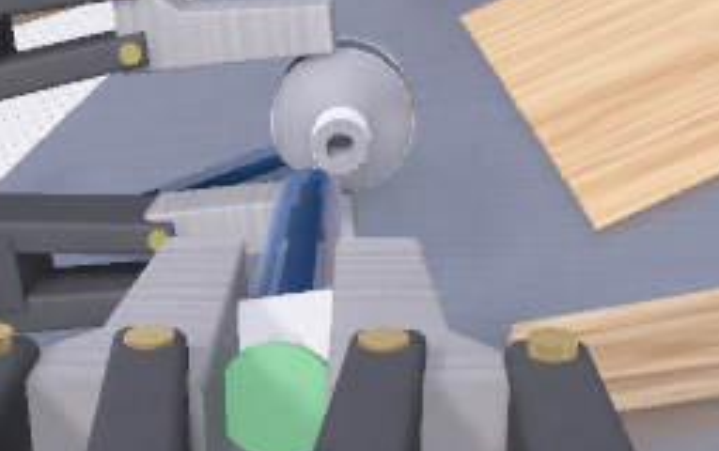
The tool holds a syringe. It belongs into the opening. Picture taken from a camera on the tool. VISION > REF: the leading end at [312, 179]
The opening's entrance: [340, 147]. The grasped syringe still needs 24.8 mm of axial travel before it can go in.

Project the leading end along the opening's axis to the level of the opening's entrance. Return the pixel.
[317, 146]
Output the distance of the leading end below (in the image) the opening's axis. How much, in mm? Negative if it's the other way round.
-0.1
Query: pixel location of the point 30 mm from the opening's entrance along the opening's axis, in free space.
[337, 187]
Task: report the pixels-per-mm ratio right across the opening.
5.3
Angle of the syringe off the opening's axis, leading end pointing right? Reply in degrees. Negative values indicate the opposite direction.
0
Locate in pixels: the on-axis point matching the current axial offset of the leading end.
[337, 179]
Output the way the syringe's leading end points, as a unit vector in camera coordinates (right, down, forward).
[0.02, -0.27, 0.96]
